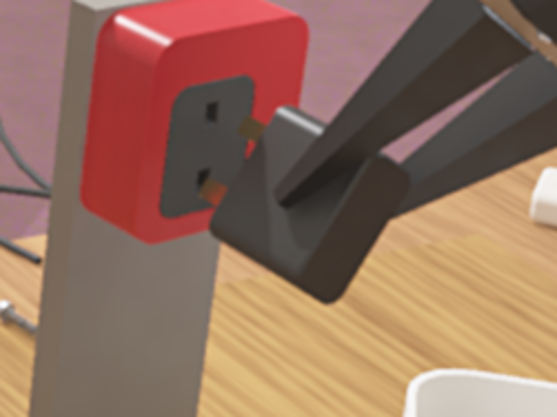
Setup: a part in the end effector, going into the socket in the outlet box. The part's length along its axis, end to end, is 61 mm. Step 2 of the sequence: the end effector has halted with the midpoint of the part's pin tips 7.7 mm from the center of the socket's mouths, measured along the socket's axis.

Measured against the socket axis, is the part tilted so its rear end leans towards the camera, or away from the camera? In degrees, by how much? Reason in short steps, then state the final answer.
Tip at (225, 156)
50 mm back along its center line: (331, 216)
If it were straight, that would be at (345, 217)
The difference has a component of 12.1 px towards the camera
At about 2.12 px/mm, that's 12.1 / 2.12 = 5.7 mm
Its rear end leans asin(5.7 / 50) = 7° that way, so its tip points away from the camera
Answer: Towards, 7°
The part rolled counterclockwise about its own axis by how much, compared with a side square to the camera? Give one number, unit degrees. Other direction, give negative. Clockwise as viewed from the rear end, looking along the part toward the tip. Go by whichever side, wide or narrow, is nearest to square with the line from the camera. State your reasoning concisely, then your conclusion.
Across its tip, its midline runs from (200, 196) to (250, 116)
Square to the camera, that would run from (201, 197) to (248, 115)
So it's rolled about 3° clockwise
Answer: -3
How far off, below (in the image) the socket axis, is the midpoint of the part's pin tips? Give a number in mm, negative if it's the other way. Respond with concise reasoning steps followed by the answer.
Tip at (225, 156), socket at (207, 147)
Gap along the axis ≈ 7.7 mm
Pushed straight in, it lands at (207, 147)
Its miss has a component of 0.1 px down in the image
Scale that way ≈ 3.29 px/mm
Offset = 0.1 / 3.29 = 0.0 mm
Answer: 0.0
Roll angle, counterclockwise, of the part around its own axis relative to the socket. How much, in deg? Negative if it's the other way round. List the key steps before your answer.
Across its tip, its midline runs from (200, 196) to (250, 116)
Matched to the socket, that would run from (220, 199) to (230, 112)
So it's rolled about 33° clockwise
Answer: -33
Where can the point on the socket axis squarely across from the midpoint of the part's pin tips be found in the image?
(225, 156)
